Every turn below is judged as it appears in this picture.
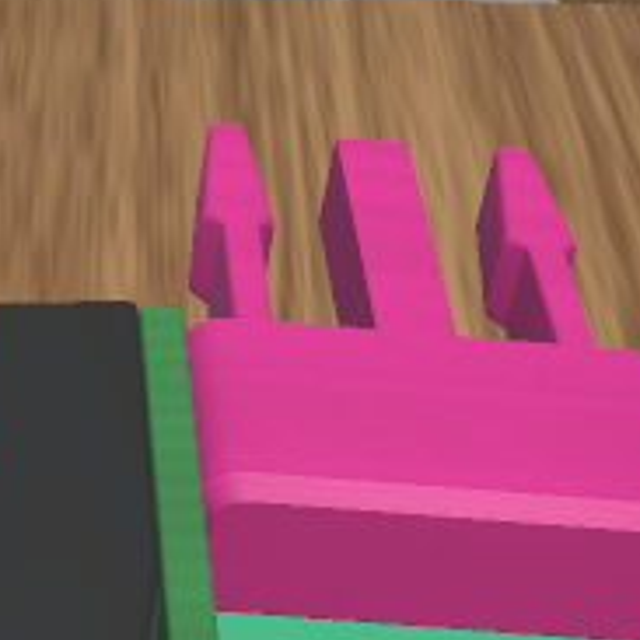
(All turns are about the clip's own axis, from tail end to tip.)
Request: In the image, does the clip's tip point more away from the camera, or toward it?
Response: Away
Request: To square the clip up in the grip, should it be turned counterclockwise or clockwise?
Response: Counterclockwise
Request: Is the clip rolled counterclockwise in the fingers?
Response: No
